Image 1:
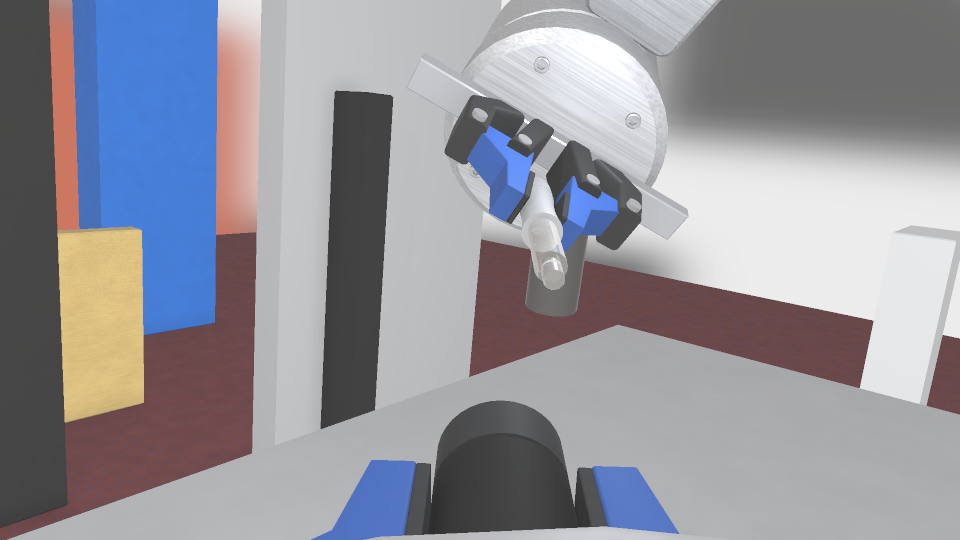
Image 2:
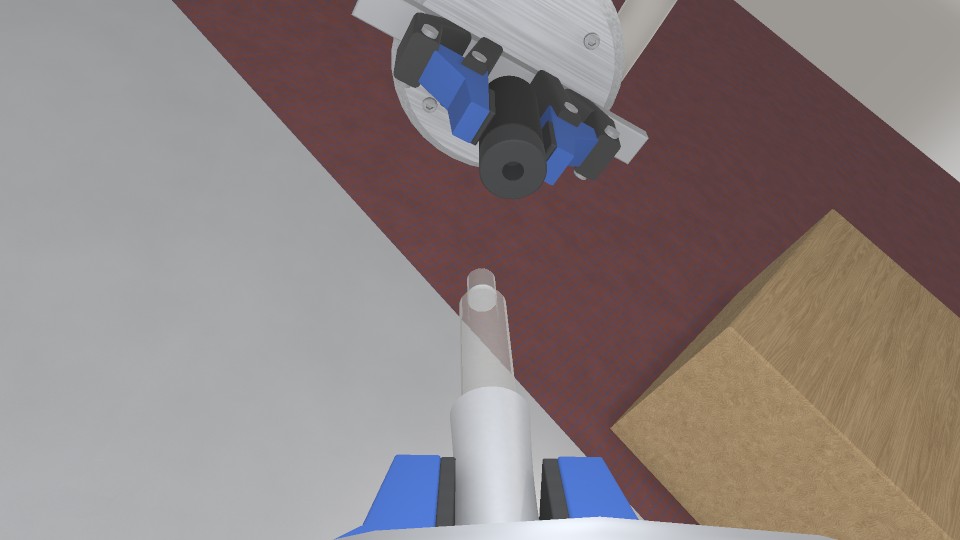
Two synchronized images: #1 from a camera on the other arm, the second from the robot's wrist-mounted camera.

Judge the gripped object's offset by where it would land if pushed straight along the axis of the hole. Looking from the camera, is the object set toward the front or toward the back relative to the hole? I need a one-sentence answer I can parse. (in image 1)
It is set toward the front.

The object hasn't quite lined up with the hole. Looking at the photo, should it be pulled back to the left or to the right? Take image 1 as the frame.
It should be pulled back to the left.

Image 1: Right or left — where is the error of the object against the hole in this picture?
Right

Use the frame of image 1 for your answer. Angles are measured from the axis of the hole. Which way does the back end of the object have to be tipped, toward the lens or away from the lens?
Away from the lens

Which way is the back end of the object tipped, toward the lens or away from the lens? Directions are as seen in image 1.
Toward the lens

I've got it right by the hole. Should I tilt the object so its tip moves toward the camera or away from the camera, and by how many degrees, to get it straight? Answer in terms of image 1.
Tip toward the camera, 5°
